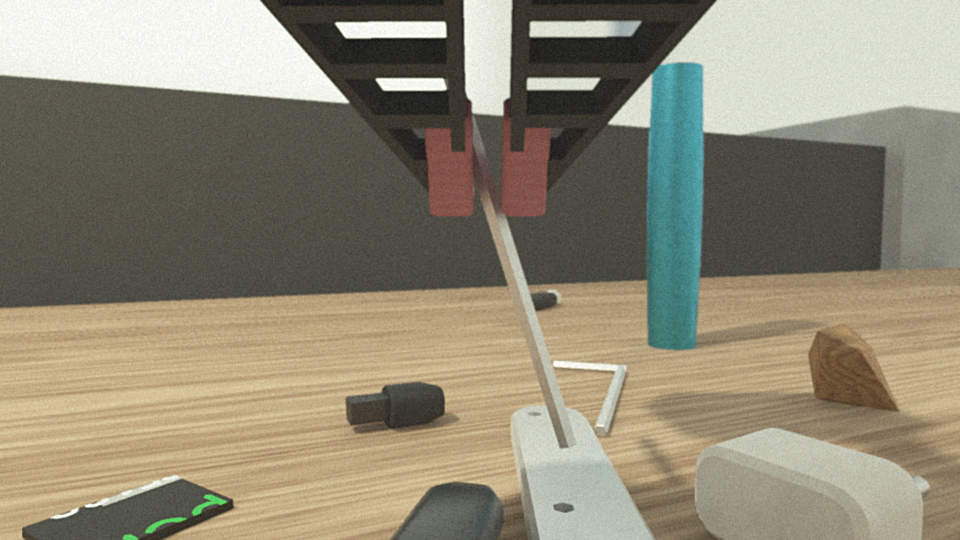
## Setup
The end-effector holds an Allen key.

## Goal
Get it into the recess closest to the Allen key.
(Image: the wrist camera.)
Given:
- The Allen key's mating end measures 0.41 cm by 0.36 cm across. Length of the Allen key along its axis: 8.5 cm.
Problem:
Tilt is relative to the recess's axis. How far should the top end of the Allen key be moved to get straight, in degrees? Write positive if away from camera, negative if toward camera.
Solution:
+3°

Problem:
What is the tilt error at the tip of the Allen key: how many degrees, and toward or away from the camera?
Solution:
3° away from the camera

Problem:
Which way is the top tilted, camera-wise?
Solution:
Toward the camera.

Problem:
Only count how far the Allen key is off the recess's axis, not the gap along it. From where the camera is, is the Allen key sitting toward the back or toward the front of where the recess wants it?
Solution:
back

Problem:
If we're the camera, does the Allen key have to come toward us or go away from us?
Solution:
toward us

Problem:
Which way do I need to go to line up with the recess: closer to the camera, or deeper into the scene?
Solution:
Closer to the camera.

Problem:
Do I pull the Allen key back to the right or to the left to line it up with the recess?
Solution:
left

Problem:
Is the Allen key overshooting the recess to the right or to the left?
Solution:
right

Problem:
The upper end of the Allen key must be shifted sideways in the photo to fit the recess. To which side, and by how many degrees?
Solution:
Right, 17°
